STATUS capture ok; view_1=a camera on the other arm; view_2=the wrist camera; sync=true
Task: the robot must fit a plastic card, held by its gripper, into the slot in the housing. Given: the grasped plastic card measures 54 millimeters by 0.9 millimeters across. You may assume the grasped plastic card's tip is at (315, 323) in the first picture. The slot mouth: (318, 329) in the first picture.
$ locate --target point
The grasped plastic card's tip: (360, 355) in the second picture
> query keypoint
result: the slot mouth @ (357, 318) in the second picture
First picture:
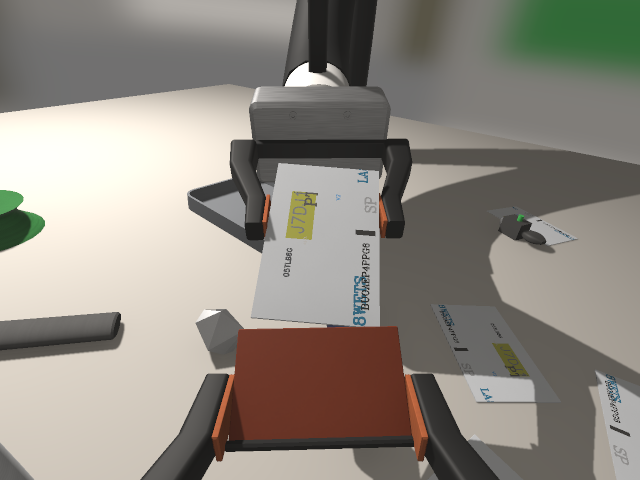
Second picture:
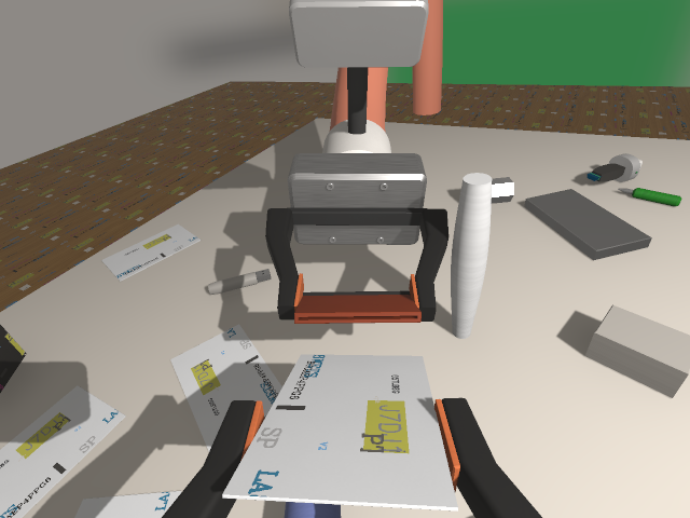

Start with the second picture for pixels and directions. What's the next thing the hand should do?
Swing the plastic card's back end 6 degrees to the right, pivoting on its tip. Shift the plastic card 15.4 mm toward the viewer. Then guide it straight in.
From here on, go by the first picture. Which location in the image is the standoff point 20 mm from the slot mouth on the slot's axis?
(317, 279)
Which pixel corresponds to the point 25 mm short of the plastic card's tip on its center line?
(319, 269)
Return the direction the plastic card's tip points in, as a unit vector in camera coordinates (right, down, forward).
[-0.08, 0.86, -0.51]
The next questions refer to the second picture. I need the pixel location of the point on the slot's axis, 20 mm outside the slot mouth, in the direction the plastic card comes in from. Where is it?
(359, 332)
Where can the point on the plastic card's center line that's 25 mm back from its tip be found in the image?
(356, 381)
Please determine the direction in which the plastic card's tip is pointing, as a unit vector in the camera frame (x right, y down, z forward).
[0.10, -0.14, 0.98]
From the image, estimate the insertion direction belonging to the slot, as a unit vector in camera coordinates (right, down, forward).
[0.00, -0.13, 0.99]
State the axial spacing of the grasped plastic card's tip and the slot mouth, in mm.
6.8
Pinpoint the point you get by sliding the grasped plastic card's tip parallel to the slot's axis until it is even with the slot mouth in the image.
(360, 350)
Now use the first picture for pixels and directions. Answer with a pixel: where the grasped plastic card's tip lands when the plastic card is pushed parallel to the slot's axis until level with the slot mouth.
(315, 339)
